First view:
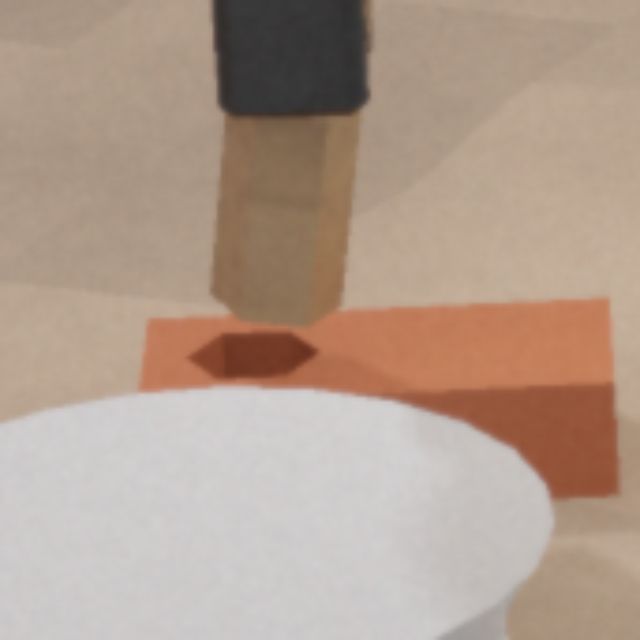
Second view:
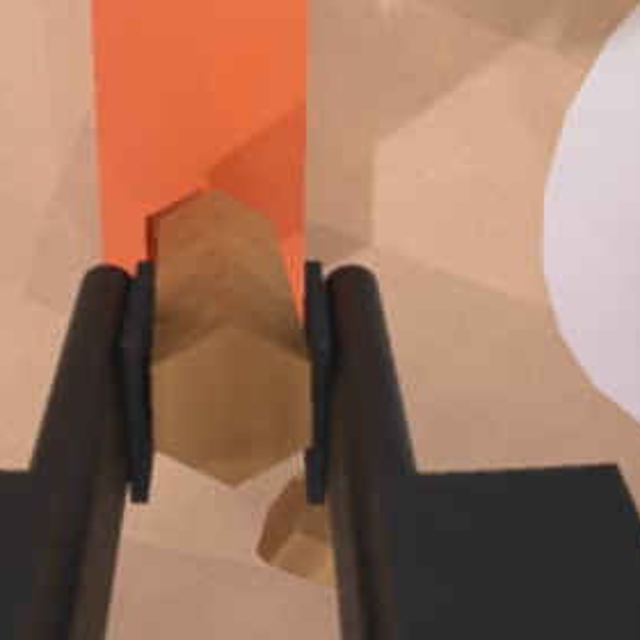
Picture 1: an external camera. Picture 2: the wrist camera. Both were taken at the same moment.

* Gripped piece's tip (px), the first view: [276, 299]
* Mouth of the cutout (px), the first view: [253, 354]
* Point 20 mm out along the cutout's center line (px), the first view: [239, 195]
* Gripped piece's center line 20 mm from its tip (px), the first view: [290, 143]
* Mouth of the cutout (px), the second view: [200, 246]
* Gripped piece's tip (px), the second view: [216, 250]
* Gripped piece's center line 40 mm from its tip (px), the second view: [230, 385]
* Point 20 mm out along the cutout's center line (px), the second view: [193, 326]
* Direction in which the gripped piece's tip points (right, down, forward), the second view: [-0.06, -0.15, 0.99]
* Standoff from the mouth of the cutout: 7.7 mm
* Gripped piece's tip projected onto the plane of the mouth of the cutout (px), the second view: [218, 222]
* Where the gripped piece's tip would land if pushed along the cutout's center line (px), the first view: [281, 361]
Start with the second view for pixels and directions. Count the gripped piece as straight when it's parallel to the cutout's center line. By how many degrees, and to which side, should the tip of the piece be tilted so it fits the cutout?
3° to the right
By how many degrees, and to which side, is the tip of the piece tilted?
3° to the left
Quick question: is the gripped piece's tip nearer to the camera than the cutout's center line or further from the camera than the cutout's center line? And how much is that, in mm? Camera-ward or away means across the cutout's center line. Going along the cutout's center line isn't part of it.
Nearer, 3.5 mm
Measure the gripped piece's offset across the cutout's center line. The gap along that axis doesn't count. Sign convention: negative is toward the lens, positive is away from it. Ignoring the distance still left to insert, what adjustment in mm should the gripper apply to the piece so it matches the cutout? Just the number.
3.5
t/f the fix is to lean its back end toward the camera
false
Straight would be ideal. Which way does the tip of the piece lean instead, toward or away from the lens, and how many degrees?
Away from the lens, 10°
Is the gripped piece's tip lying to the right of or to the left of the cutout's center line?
Right
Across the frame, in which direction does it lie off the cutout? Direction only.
right
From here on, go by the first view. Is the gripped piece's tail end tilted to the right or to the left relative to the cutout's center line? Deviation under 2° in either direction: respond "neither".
Right
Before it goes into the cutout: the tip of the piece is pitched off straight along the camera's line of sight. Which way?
Away from the lens
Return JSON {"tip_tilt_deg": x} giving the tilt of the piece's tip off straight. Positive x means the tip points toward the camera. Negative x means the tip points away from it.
{"tip_tilt_deg": -4}
